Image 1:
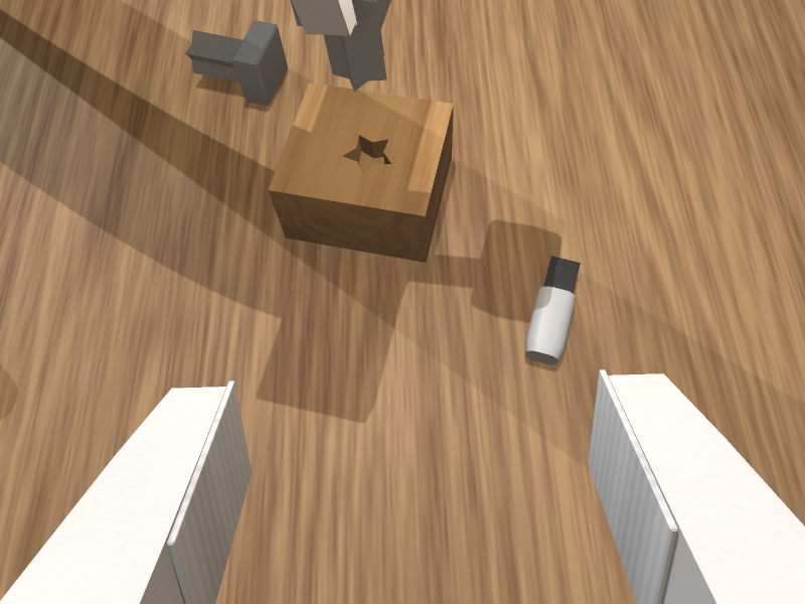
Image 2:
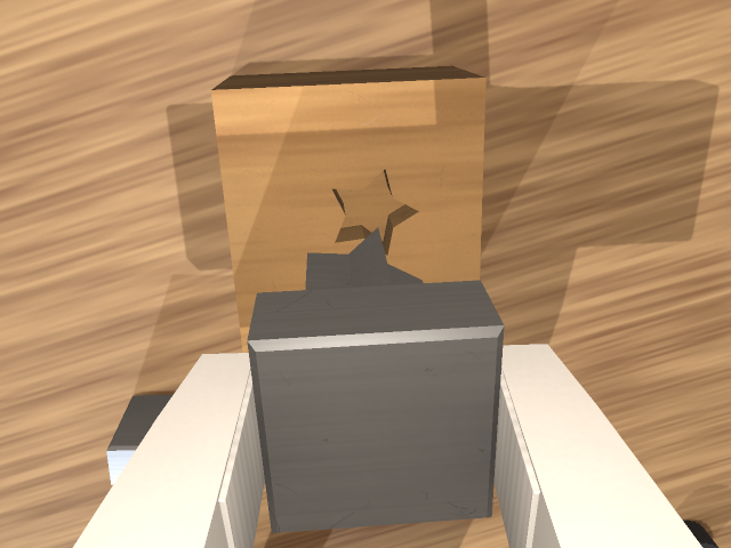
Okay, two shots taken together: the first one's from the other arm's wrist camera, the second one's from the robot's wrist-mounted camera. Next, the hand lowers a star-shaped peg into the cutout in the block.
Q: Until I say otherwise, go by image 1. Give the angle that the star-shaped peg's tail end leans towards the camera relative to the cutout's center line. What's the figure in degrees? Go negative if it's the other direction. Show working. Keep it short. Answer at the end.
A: If it were straight, the star-shaped peg would be seen about 46° from end-on
It's seen about 48° from end-on
Its tail end leans 48 - 46 = 2° further from the camera, so its tip points nearer to the camera
=> -2
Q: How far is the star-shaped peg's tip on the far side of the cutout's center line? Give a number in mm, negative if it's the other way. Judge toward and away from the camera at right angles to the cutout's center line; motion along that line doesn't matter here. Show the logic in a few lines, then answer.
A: Image 1: tip at (361, 70), cutout at (368, 153)
Image 2: tip at (360, 283), cutout at (371, 214)
Let g be the gap along the axis, d the offset away from image 1's camera, and s the offset to the right in image 1
s ≈ 1.7 mm
In image 1 it looks 32.9 mm out along the axis: 0.63 g + 0.77 d = 32.9
In image 2 it looks -6.0 mm across the axis (right is positive): -1.0 d - 0.1 s = -6.0
Solving: g = 45.1 mm, d = 5.8 mm
=> 5.8
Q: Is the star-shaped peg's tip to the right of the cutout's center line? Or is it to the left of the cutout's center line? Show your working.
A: Tip at (361, 70), cutout at (368, 153)
Gap along the axis ≈ 44.7 mm
Pushed straight in, it lands at (371, 143)
Its miss has a component of 3.7 px to the right
Scale that way ≈ 2.16 px/mm
Offset = 3.7 / 2.16 = 1.7 mm
=> Right
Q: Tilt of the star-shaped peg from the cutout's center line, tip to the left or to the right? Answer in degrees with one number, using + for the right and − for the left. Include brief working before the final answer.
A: Tip at (361, 70)
10 mm back along its center line: (358, 50)
If it were straight, that would be at (359, 51)
The difference has a component of 1.0 px to the left
At about 2.55 px/mm, that's 1.0 / 2.55 = 0.4 mm
Its tail end leans asin(0.4 / 10) = 2° that way, so its tip points to the right
=> 2
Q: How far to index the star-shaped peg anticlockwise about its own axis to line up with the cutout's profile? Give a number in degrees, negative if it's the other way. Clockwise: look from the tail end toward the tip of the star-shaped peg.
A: 0
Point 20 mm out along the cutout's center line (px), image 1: (364, 123)
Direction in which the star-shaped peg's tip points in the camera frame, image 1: [0.08, 0.47, 0.88]
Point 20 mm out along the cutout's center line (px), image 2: (379, 238)
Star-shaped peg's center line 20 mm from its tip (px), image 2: (367, 335)
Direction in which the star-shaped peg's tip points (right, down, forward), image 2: [-0.06, -0.42, 0.91]
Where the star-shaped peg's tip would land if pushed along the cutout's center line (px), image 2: (348, 217)
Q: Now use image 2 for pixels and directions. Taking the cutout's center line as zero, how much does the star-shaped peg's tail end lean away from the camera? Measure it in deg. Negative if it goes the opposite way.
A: 3
